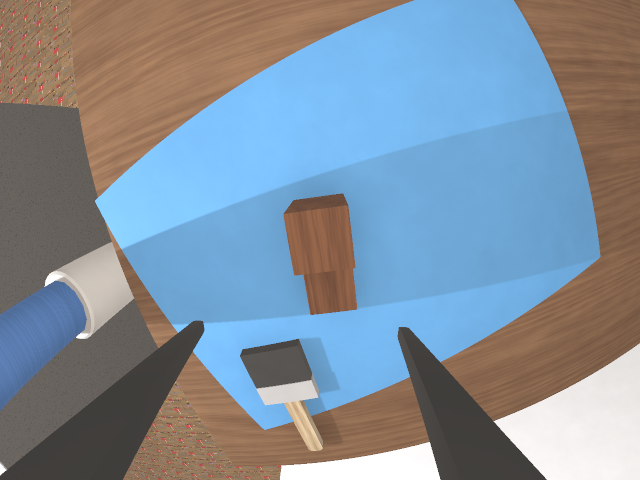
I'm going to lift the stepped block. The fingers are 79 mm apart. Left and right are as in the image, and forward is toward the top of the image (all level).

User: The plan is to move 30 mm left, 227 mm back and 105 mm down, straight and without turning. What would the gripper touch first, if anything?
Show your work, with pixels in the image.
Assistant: Path of the gripper's tip: [298, 331] to [287, 447]
Height above the table: 148 mm to 43 mm
Nothing is in the way.
Answer: Nothing
